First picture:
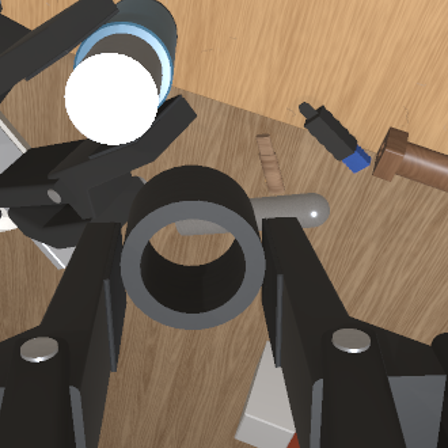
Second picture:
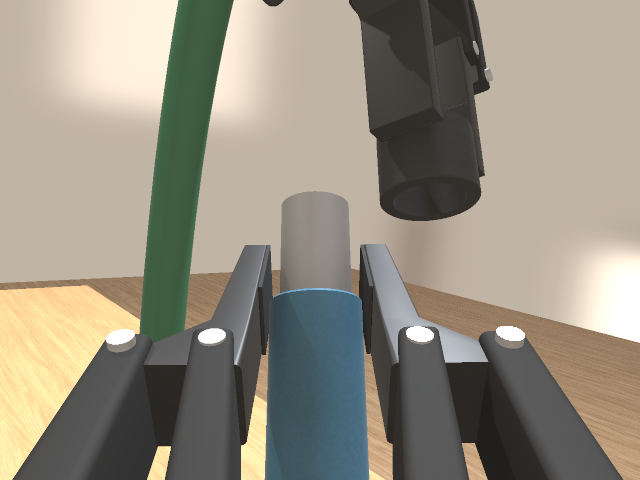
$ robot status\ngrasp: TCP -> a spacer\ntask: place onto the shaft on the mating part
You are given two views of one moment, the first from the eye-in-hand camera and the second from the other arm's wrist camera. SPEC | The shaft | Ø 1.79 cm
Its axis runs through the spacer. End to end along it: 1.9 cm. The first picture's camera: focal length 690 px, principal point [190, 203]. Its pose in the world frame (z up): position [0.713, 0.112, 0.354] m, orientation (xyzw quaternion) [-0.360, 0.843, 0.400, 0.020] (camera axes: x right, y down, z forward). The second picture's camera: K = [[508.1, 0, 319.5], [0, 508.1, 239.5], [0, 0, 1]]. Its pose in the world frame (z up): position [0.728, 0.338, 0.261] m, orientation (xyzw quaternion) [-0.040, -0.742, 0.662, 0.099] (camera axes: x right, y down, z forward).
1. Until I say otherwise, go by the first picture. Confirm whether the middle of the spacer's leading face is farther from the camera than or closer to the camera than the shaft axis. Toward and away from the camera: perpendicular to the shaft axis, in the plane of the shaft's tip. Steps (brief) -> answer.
The first picture: leading end at [191, 224], shaft at [111, 100]
The second picture: leading end at [429, 200], shaft at [315, 206]
Let g be the gap along the axis, d the offset away from the first picture's camera, and s the offset to the right in the first picture
s ≈ 19.3 mm
In the first picture it looks 16.5 mm out along the axis: 0.26 g + 0.93 d - 0.27 s = 16.5
In the second picture it looks 1.4 mm out along the axis: 0.9 g + 0.31 d - 0.31 s = 1.4
Solving: g = 0.2 mm, d = 23.3 mm
Answer: Farther
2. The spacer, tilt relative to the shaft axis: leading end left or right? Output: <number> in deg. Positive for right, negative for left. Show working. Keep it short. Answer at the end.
Leading end at [191, 224]
10 mm back along its center line: [192, 245]
If it were straight, that would be at [192, 245]
The difference has a component of 0.3 px right
At about 5.18 px/mm, that's 0.3 / 5.18 = 0.1 mm
Its tail end leans asin(0.1 / 10) = 1° that way, so its leading end points left
Answer: -1
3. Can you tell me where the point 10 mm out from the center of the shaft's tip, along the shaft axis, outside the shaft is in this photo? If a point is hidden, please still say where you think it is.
[105, 113]
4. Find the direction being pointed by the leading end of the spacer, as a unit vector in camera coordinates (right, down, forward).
[-0.01, -0.37, 0.93]
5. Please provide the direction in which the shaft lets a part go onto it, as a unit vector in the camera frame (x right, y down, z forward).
[0.00, -0.37, 0.93]
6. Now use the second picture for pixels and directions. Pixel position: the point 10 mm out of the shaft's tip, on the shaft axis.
[314, 174]
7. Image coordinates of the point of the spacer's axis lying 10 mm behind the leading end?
[426, 167]
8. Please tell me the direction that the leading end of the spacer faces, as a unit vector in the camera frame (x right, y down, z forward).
[0.01, 0.92, -0.38]
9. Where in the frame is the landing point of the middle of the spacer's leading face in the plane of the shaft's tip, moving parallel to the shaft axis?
[429, 201]
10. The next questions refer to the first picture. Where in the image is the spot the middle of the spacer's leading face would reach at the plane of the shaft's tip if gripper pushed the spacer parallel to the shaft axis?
[191, 224]
